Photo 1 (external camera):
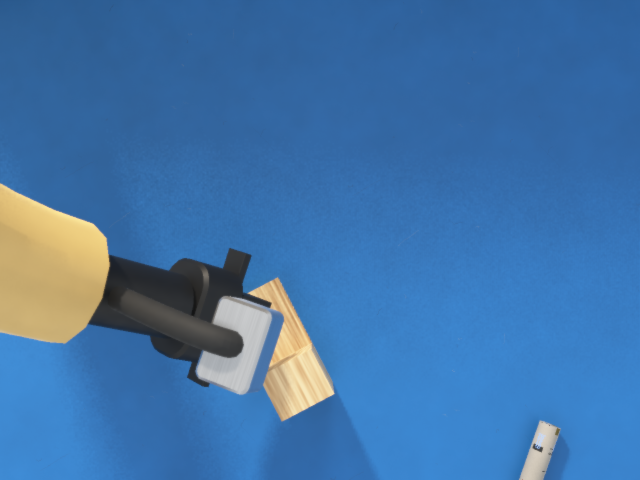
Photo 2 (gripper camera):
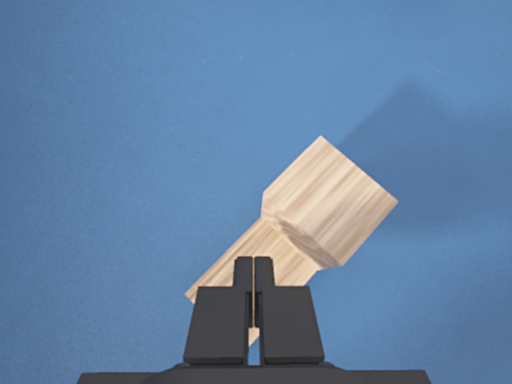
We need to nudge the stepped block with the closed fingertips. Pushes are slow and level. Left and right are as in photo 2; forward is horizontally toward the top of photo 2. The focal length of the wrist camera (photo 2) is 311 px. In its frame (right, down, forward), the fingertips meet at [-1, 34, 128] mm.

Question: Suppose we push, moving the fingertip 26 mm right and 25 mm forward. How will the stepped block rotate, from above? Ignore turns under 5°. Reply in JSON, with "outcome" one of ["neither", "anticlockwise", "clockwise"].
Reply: {"outcome": "neither"}
